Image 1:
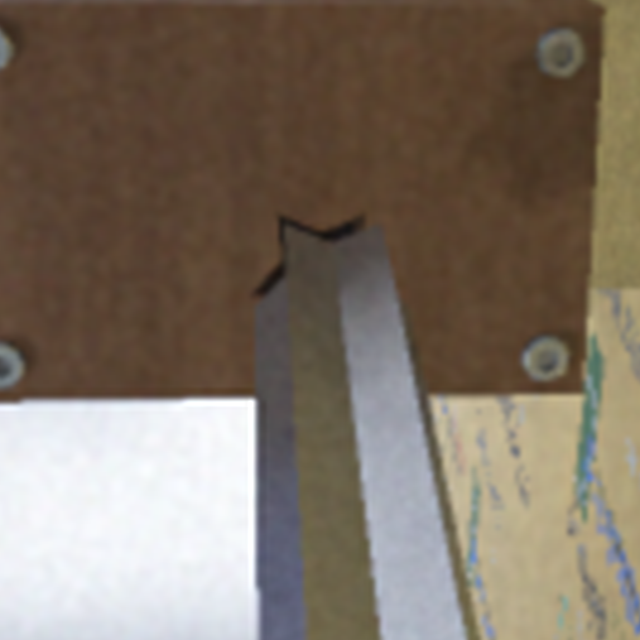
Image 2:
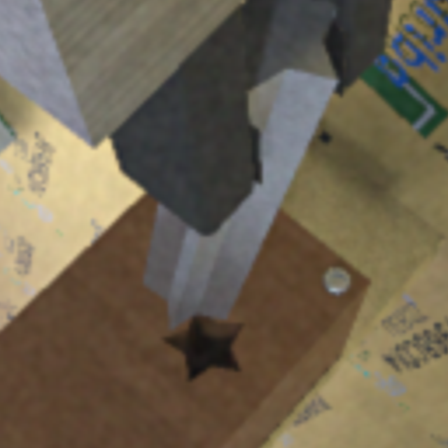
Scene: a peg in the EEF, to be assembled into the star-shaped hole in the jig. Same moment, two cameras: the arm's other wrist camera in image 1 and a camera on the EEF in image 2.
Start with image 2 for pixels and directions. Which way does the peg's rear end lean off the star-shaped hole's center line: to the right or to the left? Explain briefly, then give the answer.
Leading end at x=190, y=289
50 mm back along its center line: x=222, y=194
If it were straight, that would be at x=194, y=169
The difference has a component of 28.6 px to the right
At about 6.49 px/mm, that's 28.6 / 6.49 = 4.4 mm
Its rear end leans asin(4.4 / 50) = 5° that way, so its leading end points to the left
So: right
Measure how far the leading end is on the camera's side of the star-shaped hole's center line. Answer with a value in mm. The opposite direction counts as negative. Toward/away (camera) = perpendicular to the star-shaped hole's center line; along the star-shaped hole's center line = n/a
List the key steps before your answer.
Image 2: leading end at x=190, y=289, star-shaped hole at x=206, y=343
Image 1: leading end at x=332, y=284, star-shaped hole at x=321, y=272
Let g be the gap along the axis, d the offset away from image 2's camera, and s the offset to the right in image 2
s ≈ -4.0 mm
In image 2 it looks 10.3 mm out along the axis: 0.33 g + 0.94 d + 0.02 s = 10.3
In image 1 it looks 1.6 mm out along the axis: 0.3 g - 0.47 d + 0.83 s = 1.6
Solving: g = 21.7 mm, d = 3.4 mm
So: -3.4
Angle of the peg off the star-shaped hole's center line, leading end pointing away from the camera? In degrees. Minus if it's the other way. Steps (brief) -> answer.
If it were straight, the peg would be seen about 22° from end-on
It's seen about 18° from end-on
Its rear end leans 22 - 18 = 4° nearer to the camera, so its leading end points further from the camera
So: 4
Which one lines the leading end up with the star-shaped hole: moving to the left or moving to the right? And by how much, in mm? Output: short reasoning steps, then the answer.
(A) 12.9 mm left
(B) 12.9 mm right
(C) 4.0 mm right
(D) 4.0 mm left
Leading end at x=190, y=289, star-shaped hole at x=206, y=343
Gap along the axis ≈ 21.8 mm
Pushed straight in, it lands at x=188, y=327
Its miss has a component of 19.0 px to the left
Scale that way ≈ 4.8 px/mm
Offset = 19.0 / 4.8 = 4.0 mm
So: C
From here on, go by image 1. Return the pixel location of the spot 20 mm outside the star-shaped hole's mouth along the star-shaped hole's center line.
x=329, y=323
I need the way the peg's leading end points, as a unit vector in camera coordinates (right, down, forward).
[-0.09, -0.38, 0.92]
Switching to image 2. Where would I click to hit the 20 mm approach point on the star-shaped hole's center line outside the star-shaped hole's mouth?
x=209, y=309
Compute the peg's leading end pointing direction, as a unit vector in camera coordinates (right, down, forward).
[-0.19, 0.35, 0.92]
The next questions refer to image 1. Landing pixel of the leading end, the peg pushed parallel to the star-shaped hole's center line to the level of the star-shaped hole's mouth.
x=322, y=232
